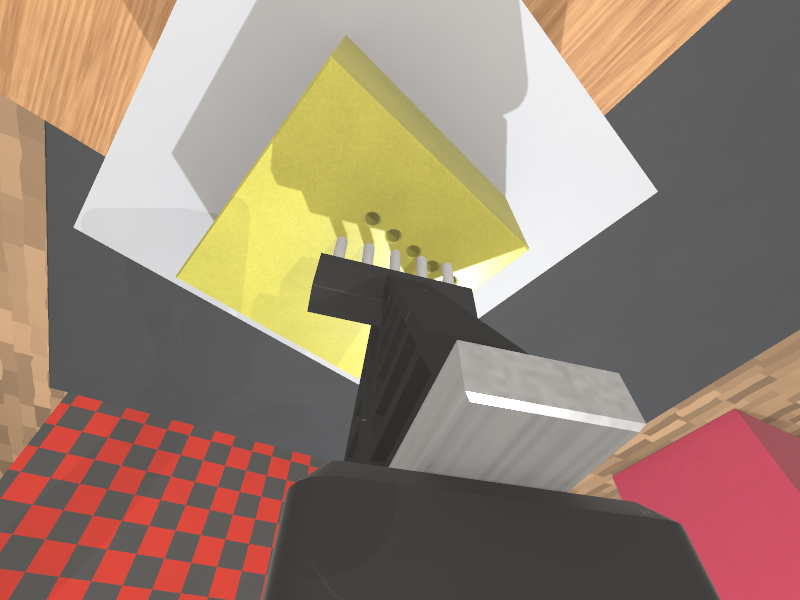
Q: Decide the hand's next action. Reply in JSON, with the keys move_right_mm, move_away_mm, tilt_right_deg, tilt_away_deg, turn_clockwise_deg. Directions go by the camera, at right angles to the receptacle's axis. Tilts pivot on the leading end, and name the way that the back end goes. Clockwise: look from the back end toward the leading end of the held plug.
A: {"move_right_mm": 5.2, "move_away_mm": 0.4, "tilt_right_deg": 1, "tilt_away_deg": -1, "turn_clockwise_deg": 27}
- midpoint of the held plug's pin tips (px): [395, 254]
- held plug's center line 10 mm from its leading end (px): [394, 274]
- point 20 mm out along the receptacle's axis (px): [415, 294]
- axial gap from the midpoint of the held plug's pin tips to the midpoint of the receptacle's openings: 1 mm
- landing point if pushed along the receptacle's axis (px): [395, 251]
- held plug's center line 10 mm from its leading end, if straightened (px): [395, 274]
